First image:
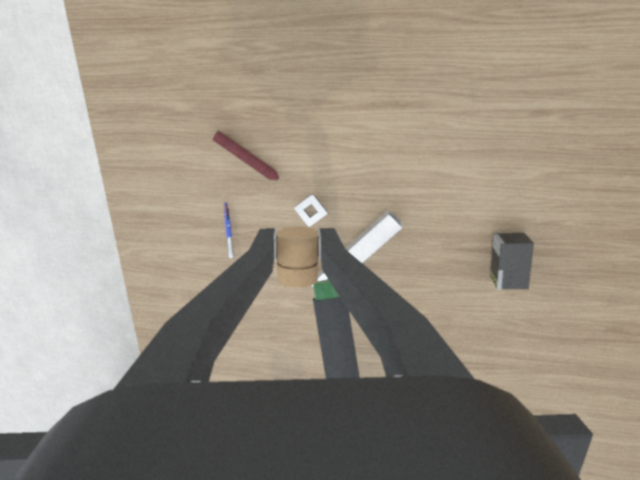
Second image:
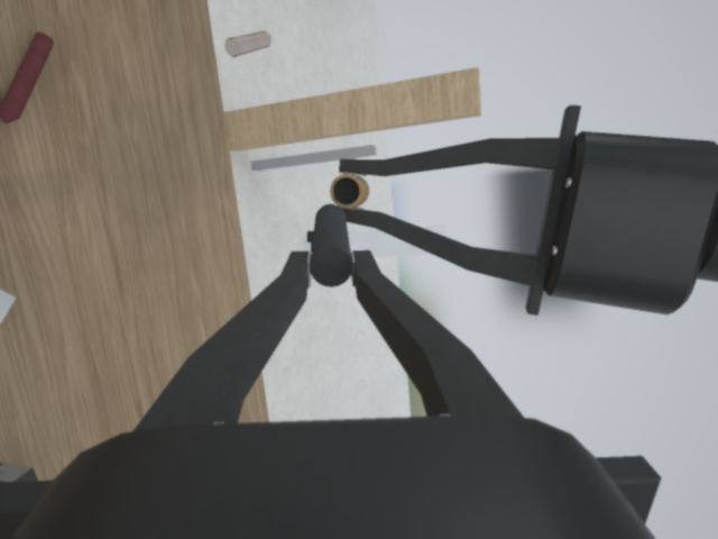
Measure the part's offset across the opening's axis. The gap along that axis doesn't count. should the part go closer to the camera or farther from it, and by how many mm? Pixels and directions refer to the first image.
closer to the camera, 8 mm
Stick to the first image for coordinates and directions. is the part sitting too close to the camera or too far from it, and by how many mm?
too far from the camera, 8 mm
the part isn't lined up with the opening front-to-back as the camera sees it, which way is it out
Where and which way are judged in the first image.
back, away from the camera
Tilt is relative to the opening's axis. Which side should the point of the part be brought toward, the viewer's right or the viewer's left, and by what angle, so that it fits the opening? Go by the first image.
The viewer's right, 10.0°
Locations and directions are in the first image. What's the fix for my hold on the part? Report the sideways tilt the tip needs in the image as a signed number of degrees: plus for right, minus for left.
10.0°
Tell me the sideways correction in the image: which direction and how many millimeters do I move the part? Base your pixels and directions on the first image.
Left, 14 mm
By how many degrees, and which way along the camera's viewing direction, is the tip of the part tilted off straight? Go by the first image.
15.0° away from the camera
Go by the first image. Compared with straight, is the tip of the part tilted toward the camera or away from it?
The tip is tilted 15.0° away from the camera.
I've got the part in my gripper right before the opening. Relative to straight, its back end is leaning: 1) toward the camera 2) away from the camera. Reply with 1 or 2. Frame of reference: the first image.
1
